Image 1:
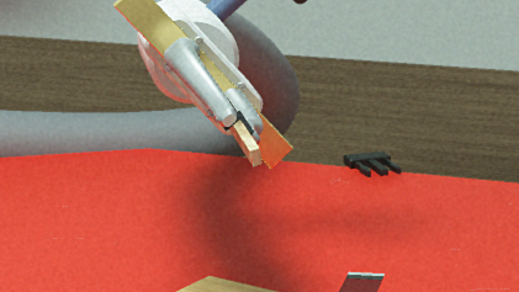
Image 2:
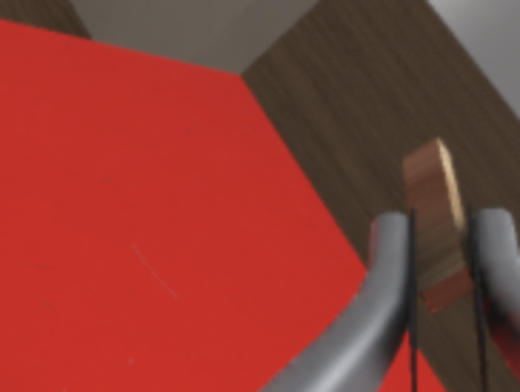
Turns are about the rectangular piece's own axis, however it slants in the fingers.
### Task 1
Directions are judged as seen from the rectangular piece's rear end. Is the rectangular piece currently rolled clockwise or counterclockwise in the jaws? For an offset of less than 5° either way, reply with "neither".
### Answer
Counterclockwise
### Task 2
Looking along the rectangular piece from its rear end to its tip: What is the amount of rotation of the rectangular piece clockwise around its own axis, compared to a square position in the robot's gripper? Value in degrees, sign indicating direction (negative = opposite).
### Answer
-29
